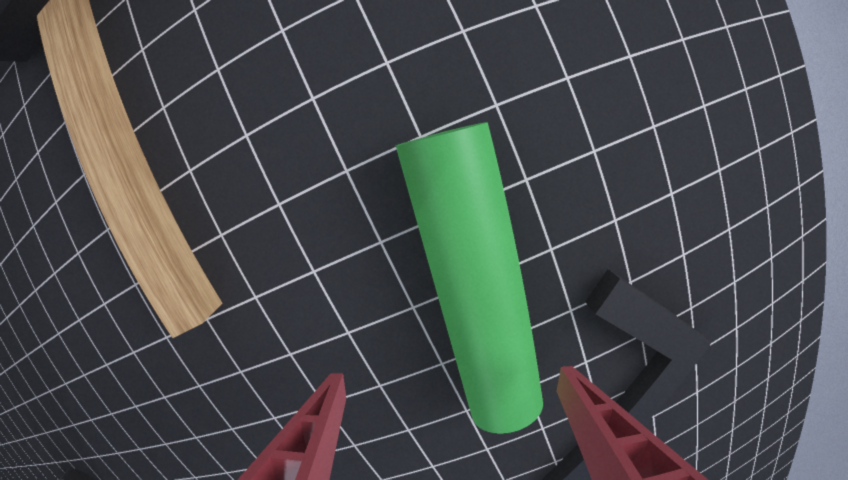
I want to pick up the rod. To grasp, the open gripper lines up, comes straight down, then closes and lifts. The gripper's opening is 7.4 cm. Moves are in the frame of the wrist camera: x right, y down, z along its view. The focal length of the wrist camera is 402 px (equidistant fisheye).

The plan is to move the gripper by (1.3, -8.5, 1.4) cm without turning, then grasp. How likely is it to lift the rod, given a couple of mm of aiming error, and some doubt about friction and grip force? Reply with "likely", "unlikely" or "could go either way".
likely

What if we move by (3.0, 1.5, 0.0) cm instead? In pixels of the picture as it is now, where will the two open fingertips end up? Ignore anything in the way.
(432, 426) and (627, 408)

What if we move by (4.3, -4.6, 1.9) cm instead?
(467, 250) and (643, 247)

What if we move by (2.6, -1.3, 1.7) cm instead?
(421, 339) and (607, 329)
